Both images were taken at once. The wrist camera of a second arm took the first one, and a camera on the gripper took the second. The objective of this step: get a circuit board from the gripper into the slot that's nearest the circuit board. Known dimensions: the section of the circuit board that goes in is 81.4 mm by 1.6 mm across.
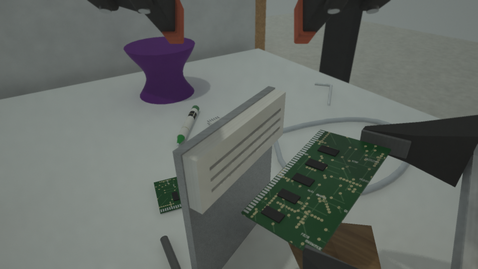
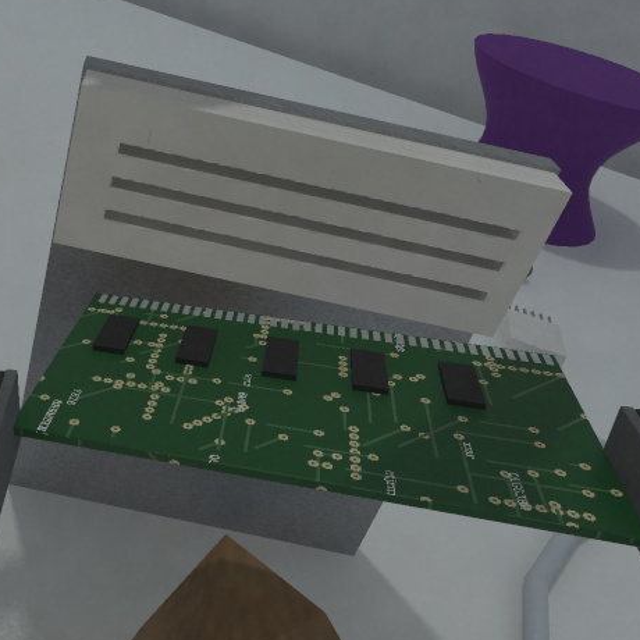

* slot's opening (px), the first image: (251, 154)
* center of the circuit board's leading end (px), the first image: (285, 167)
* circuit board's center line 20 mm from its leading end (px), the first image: (314, 178)
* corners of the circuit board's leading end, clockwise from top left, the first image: (318, 131), (318, 132), (243, 211), (243, 209)
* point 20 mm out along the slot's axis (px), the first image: (278, 164)
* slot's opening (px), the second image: (296, 256)
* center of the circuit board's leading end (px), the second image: (311, 325)
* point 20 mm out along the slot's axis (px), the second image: (307, 311)
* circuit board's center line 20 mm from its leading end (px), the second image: (308, 381)
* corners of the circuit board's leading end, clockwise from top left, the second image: (105, 293), (541, 353), (539, 361), (105, 301)
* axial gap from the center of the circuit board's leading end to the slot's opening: 2.42 cm
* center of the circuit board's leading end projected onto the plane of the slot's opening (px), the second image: (297, 256)
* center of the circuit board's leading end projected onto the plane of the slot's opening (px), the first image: (251, 154)
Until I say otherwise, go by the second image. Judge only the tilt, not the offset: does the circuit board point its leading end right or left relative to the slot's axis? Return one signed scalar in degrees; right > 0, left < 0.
6.1
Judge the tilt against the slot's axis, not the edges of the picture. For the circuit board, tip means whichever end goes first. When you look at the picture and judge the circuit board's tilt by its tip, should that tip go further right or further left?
The tip should go further left.
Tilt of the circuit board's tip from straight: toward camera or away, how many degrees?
Away, 10.9°
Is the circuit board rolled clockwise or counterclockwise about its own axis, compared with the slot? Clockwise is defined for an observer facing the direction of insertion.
counterclockwise
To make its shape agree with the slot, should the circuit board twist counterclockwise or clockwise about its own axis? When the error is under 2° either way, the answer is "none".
clockwise
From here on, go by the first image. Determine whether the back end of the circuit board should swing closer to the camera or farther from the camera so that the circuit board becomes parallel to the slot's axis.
farther
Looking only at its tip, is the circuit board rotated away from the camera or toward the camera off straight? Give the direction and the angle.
Away from the camera, 12.4°
